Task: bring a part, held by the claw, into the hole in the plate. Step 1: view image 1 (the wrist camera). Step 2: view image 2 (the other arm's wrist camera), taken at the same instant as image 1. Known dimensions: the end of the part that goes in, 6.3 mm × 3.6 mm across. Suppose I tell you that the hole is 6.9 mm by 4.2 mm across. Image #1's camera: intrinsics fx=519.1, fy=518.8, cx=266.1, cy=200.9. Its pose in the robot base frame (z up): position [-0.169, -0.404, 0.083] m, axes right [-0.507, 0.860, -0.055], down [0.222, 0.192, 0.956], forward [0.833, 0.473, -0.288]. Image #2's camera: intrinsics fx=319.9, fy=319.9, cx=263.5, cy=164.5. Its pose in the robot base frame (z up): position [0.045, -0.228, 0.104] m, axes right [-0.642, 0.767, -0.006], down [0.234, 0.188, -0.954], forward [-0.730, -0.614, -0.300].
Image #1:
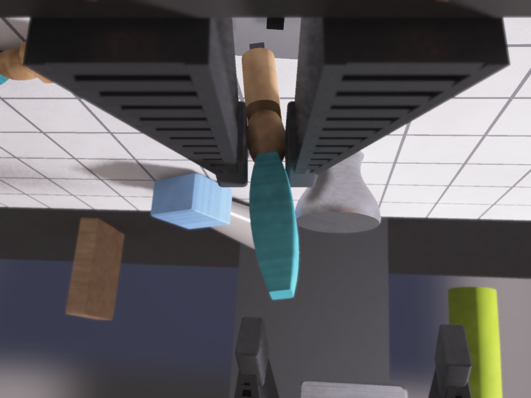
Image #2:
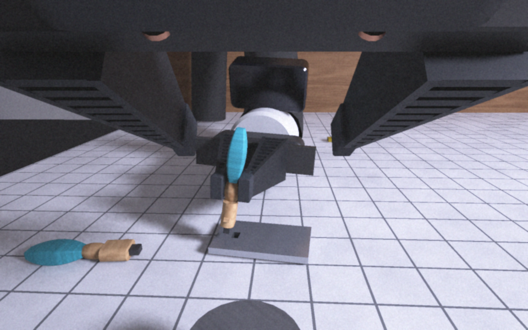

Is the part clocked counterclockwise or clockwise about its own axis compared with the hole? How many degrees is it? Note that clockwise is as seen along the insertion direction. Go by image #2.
Counterclockwise, 7°

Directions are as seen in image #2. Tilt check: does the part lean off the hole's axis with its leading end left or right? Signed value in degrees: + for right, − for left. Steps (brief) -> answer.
Leading end at (226, 231)
50 mm back along its center line: (238, 148)
If it were straight, that would be at (223, 148)
The difference has a component of 15.2 px right
At about 1.84 px/mm, that's 15.2 / 1.84 = 8.3 mm
Its rear end leans asin(8.3 / 50) = 10° that way, so its leading end points left
So: -10

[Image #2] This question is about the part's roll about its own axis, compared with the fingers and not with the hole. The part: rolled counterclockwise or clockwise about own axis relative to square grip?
Counterclockwise

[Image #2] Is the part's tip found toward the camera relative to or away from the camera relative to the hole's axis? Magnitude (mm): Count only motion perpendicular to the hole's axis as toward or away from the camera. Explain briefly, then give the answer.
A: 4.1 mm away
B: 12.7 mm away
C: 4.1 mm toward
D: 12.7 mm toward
Image #2: leading end at (226, 231), hole at (235, 235)
Image #1: leading end at (258, 51), hole at (275, 20)
Let g be the gap along the axis, d the offset away from image #2's camera, and s the offset to the right in image #2
s ≈ -5.3 mm
In image #2 it looks 2.3 mm out along the axis: 0.87 g + 0.5 d + 0.01 s = 2.3
In image #1 it looks 7.3 mm out along the axis: 0.81 g - 0.56 d - 0.17 s = 7.3
Solving: g = 5.1 mm, d = -4.1 mm
So: C

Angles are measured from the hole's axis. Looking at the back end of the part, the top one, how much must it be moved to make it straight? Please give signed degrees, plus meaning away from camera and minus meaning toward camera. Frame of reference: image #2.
-5°

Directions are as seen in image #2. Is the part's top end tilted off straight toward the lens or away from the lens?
Away from the lens, 5 degrees.
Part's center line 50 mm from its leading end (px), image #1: (276, 241)
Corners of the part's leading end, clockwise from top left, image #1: (249, 43), (263, 41), (266, 58), (252, 60)
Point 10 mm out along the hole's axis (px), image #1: (273, 57)
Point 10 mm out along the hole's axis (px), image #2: (235, 220)
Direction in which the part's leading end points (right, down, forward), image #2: [-0.15, 0.97, 0.20]
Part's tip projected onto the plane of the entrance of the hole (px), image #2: (227, 239)
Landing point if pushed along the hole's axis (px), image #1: (259, 33)

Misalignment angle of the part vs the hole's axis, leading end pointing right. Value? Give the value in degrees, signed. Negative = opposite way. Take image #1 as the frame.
-8
